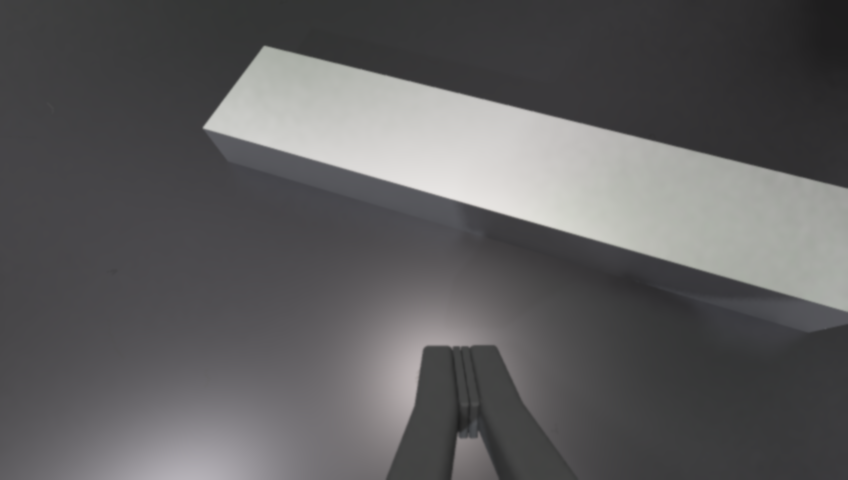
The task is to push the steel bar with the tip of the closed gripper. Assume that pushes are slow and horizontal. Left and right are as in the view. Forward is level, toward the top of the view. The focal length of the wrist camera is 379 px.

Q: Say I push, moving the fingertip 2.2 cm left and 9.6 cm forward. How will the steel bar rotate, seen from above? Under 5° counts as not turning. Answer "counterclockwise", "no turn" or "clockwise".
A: clockwise

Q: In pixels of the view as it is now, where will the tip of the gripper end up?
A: (390, 98)

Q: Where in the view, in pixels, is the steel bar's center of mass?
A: (507, 173)

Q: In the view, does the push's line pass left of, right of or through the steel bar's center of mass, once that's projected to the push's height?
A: Left of it

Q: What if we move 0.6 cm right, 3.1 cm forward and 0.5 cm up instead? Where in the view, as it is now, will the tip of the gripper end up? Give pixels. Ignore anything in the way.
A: (478, 248)
